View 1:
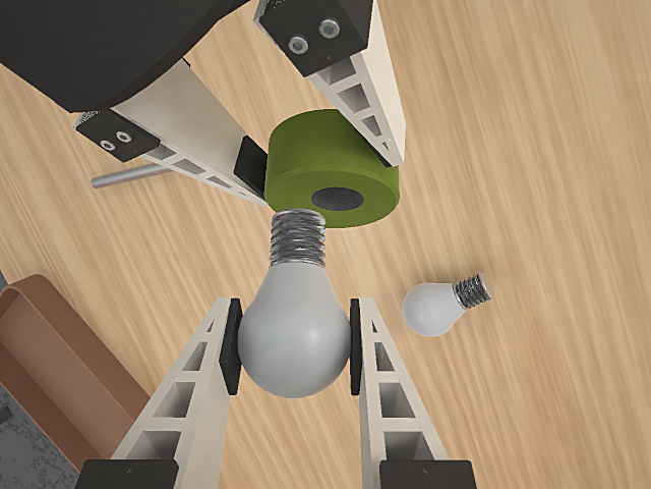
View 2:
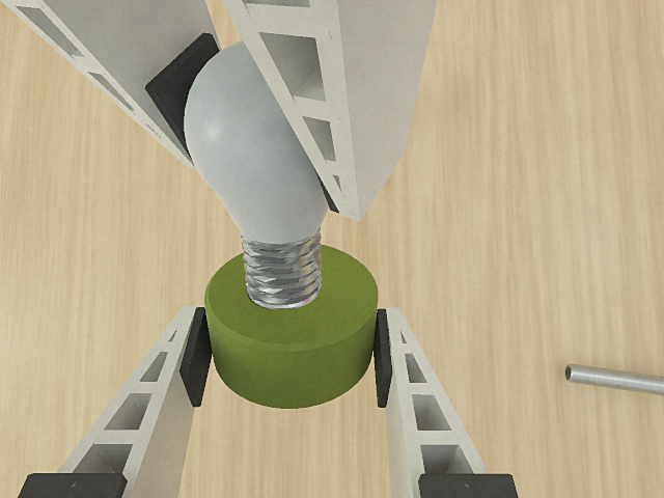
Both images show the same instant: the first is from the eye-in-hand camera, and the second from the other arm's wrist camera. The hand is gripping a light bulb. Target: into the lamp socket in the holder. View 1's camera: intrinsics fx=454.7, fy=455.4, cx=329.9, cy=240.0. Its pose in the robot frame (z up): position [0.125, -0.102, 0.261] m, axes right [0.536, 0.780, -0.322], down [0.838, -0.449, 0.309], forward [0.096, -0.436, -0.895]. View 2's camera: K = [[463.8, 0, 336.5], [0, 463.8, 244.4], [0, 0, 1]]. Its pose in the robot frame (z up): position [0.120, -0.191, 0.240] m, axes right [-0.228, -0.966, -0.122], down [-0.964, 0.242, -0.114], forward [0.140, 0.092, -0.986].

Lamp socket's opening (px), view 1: [337, 199]
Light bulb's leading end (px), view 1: [298, 218]
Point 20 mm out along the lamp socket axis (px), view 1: [335, 254]
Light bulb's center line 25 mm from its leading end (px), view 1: [296, 298]
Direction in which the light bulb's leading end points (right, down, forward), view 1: [0.00, -0.93, 0.37]
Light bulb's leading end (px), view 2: [284, 288]
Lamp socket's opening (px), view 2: [280, 287]
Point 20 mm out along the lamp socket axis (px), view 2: [277, 223]
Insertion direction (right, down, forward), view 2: [-0.03, 0.84, 0.54]
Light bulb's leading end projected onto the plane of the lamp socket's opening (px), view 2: [286, 330]
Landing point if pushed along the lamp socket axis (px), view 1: [301, 181]
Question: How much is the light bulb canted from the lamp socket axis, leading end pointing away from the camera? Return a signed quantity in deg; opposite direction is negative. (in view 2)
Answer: -1
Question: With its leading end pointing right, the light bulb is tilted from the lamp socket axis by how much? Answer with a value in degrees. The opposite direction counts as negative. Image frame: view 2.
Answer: 1
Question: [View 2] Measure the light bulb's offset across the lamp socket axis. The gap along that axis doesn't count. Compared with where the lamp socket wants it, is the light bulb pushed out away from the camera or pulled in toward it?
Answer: Pulled in
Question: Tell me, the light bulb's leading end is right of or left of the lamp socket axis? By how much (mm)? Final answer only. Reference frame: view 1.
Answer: 12 mm left
